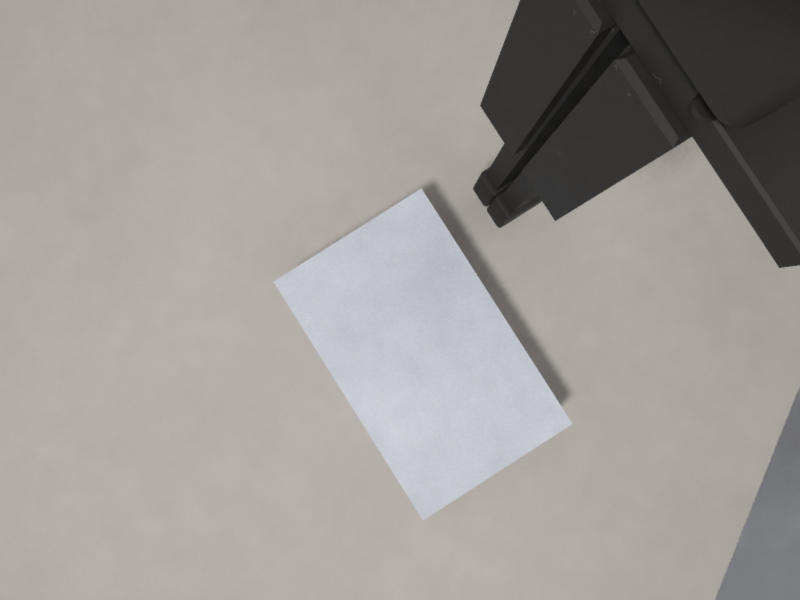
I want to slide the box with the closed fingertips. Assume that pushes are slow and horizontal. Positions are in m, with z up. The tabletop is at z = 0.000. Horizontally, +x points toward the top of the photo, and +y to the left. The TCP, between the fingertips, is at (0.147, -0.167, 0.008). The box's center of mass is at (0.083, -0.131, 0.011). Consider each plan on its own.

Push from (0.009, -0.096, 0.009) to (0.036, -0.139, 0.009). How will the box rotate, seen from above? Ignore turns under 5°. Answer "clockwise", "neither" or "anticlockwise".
anticlockwise

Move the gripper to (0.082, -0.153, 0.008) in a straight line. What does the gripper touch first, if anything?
The box

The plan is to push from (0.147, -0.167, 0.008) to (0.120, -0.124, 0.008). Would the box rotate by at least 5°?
Yes.

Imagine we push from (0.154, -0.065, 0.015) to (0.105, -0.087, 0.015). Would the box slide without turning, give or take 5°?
No.

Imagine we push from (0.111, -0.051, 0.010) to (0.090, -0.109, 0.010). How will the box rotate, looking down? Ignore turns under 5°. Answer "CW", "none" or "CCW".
CW

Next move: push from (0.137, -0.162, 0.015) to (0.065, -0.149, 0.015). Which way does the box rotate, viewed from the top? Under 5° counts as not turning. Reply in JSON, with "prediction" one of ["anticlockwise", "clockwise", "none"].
{"prediction": "clockwise"}

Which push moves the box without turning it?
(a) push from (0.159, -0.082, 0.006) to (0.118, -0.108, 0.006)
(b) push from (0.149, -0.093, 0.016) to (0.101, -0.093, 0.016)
(a)
